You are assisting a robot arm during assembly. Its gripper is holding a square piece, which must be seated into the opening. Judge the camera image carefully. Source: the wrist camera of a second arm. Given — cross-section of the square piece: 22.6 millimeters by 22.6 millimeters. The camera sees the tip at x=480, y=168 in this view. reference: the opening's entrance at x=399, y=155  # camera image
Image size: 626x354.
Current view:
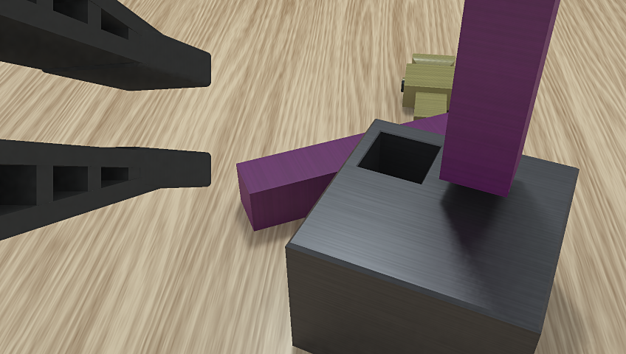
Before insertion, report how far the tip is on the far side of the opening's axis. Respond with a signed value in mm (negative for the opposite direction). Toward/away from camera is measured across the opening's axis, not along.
-11
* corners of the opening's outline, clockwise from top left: x=380, y=130, x=440, y=145, x=420, y=183, x=357, y=165
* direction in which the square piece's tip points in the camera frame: [0.02, 0.77, 0.64]
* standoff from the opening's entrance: 7 mm
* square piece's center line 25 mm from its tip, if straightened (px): x=492, y=107
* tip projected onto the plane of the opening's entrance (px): x=477, y=184
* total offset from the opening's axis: 30 mm
